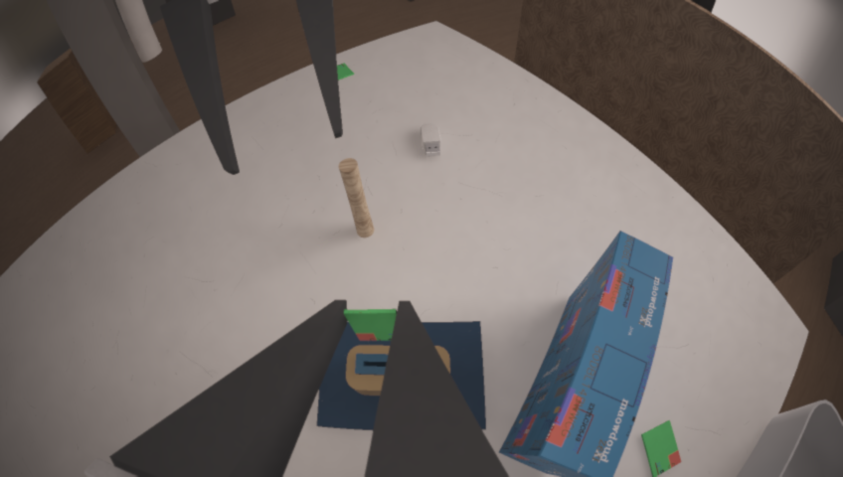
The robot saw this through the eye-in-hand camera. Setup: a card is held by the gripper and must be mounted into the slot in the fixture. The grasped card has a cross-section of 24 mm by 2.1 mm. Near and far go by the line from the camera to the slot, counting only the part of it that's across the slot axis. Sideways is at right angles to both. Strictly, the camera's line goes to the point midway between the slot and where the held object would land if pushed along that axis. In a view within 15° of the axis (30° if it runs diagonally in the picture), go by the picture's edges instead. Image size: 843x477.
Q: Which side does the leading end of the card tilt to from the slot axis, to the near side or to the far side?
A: near side

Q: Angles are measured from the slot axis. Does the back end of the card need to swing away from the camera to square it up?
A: No

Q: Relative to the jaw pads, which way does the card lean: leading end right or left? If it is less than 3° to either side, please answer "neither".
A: right

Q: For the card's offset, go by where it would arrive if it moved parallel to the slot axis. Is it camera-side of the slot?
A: No.

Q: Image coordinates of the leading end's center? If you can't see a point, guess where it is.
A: (382, 338)

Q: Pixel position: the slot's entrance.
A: (385, 364)

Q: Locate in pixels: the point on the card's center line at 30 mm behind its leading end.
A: (370, 313)

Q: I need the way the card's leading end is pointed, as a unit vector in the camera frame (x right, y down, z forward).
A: [0.09, 0.62, 0.78]

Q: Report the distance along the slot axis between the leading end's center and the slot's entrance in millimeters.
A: Unclear from nearly end-on: roughly 0 to 12 mm. A side view would help.
